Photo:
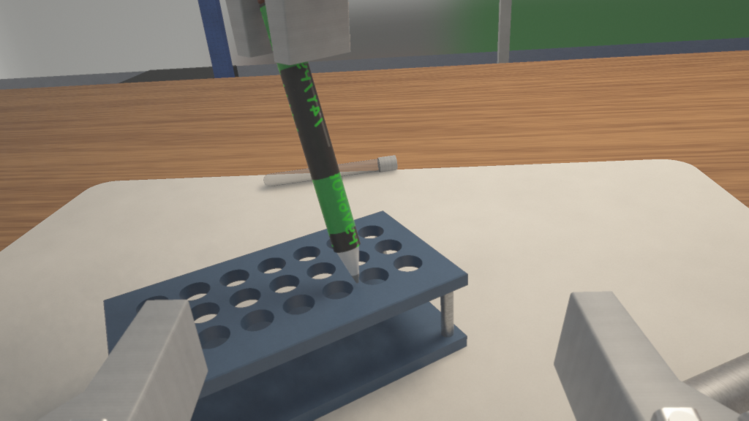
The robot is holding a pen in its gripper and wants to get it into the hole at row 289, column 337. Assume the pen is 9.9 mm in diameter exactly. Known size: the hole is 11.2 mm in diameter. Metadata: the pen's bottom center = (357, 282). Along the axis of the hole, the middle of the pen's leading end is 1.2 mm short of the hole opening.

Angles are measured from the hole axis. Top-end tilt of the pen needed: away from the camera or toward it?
The top end needs tilting 14° toward the camera.
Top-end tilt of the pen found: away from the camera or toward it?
The top end is tilted 14° away from the camera.
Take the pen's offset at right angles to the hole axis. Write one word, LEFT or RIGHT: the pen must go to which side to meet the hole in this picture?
LEFT
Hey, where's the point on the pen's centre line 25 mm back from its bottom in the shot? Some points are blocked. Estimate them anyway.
(338, 217)
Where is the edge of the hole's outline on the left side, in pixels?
(322, 291)
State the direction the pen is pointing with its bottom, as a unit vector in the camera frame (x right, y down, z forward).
[0.26, 0.94, 0.23]
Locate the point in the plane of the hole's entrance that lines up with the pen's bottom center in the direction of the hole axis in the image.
(357, 285)
